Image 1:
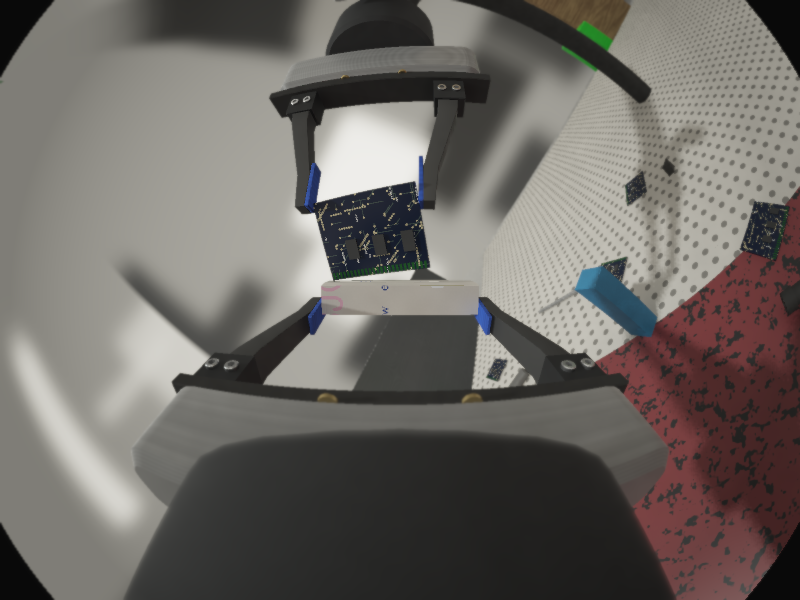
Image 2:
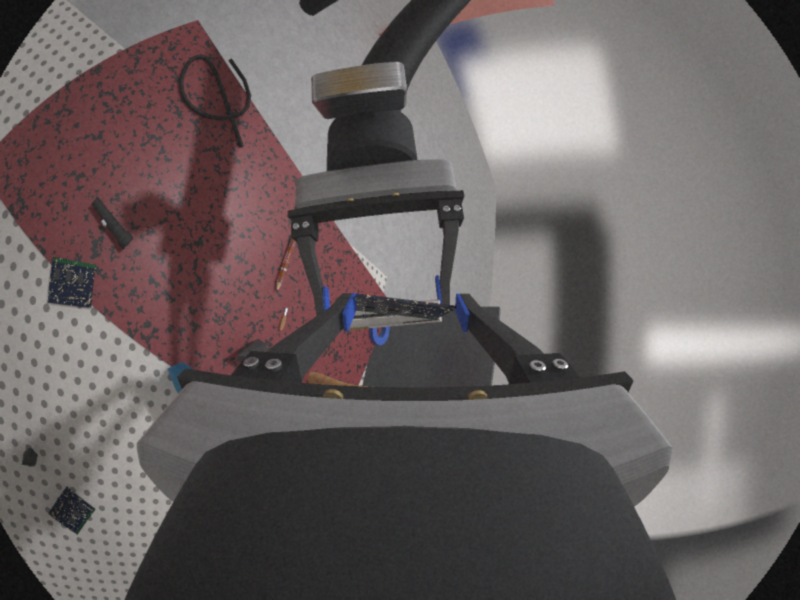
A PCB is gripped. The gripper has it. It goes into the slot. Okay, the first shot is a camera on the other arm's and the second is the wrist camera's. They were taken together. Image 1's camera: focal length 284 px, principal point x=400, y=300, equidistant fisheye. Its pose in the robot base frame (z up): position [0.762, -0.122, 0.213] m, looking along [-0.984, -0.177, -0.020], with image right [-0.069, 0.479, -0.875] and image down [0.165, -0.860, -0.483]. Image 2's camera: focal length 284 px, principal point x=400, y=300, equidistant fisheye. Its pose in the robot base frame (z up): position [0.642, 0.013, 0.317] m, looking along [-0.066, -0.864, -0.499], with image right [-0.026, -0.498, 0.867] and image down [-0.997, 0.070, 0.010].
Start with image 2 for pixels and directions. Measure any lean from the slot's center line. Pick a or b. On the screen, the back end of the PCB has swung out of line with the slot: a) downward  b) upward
b

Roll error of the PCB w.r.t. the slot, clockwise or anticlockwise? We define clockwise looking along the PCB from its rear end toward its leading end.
clockwise

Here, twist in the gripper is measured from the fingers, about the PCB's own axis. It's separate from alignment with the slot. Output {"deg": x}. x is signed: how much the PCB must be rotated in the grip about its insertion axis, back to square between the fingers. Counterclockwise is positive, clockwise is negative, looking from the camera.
{"deg": 4.7}

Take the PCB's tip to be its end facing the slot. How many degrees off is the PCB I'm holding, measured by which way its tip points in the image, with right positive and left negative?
-9.5°

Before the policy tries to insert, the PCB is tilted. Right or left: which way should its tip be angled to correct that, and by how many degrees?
Right, 9.5 degrees

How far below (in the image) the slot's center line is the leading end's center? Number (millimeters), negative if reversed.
0
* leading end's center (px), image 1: x=379, y=273
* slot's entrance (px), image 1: x=385, y=281
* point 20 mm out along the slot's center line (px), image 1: x=385, y=241
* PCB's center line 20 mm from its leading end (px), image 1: x=370, y=235
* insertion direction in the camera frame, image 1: [0.00, 0.99, 0.17]
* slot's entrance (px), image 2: x=391, y=314
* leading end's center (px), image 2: x=396, y=314
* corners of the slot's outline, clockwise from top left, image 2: x=352, y=316, x=431, y=308, x=432, y=312, x=352, y=319
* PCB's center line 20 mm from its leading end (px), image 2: x=401, y=308
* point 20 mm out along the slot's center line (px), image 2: x=390, y=318
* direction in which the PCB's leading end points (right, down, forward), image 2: [-0.15, 0.20, 0.97]
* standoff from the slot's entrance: 4 mm
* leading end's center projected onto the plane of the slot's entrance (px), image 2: x=396, y=313
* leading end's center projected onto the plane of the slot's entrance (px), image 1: x=379, y=281

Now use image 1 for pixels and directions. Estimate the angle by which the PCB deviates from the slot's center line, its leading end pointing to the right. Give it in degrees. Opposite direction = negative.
+11.8

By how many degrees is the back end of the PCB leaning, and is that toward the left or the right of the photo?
11.8°, toward the left.
